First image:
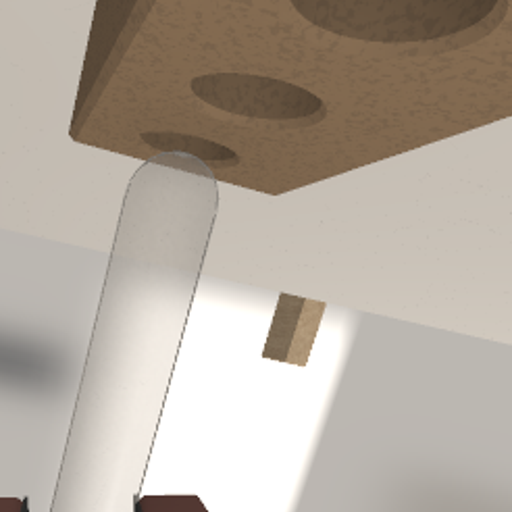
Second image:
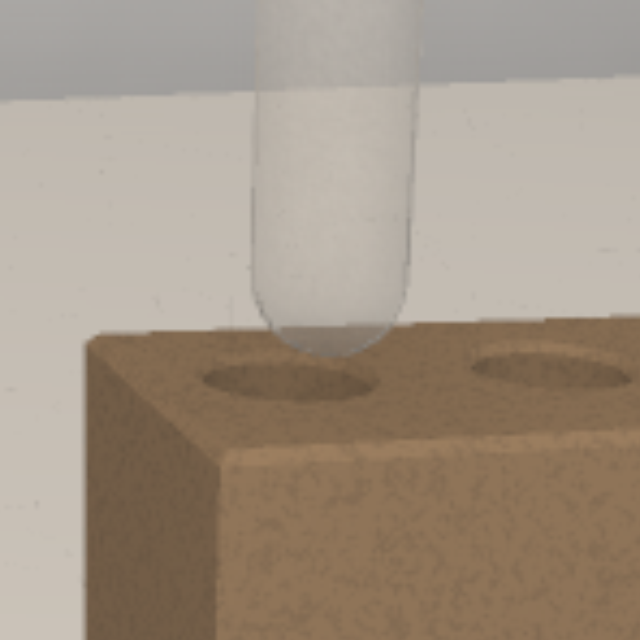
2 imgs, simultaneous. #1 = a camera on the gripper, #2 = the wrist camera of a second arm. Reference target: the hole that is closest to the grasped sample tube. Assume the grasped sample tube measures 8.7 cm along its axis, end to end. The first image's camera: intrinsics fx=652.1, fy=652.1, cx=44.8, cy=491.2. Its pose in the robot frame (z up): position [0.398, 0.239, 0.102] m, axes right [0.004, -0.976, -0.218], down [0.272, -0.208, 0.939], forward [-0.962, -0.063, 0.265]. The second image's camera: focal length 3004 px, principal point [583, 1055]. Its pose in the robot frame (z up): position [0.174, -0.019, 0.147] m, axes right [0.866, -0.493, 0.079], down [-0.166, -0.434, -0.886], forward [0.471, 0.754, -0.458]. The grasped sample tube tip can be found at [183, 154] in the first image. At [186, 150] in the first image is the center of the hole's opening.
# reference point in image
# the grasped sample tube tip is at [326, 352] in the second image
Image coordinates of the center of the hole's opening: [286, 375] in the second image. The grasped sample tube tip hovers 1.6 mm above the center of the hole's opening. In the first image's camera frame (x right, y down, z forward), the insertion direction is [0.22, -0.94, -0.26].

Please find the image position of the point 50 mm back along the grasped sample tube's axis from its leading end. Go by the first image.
[101, 474]

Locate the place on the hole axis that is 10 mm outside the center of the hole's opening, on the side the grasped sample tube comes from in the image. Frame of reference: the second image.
[290, 262]

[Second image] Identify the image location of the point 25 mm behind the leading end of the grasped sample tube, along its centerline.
[337, 63]

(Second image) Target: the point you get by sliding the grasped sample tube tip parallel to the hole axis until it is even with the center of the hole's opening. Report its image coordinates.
[325, 370]

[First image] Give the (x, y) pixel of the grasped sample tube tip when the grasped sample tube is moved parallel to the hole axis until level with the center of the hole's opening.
[185, 142]

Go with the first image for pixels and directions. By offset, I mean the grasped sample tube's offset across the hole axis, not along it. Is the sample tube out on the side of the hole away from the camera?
No

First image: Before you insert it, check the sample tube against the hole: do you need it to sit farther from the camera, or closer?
Farther
